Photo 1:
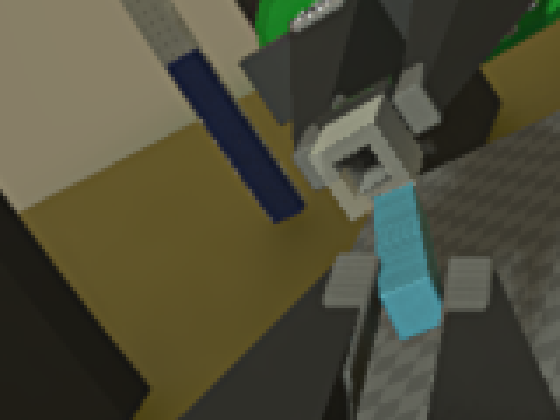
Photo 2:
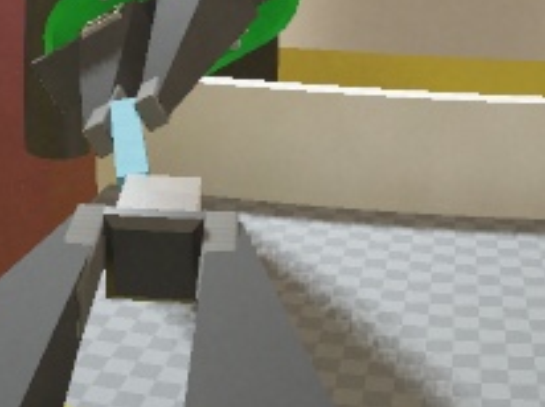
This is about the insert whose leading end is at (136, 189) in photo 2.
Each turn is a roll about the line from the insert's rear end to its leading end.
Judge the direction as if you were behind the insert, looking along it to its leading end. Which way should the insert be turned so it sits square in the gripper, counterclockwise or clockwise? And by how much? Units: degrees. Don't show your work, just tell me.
21.8 degrees clockwise
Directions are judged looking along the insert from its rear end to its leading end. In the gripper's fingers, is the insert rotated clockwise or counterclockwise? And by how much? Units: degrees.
21.8 degrees counterclockwise
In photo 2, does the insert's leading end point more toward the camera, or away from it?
toward
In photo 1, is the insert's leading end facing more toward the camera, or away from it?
away
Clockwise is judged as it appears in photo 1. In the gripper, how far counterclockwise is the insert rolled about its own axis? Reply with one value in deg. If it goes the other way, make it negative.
21.8
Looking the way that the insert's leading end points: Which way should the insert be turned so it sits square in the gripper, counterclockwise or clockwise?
clockwise
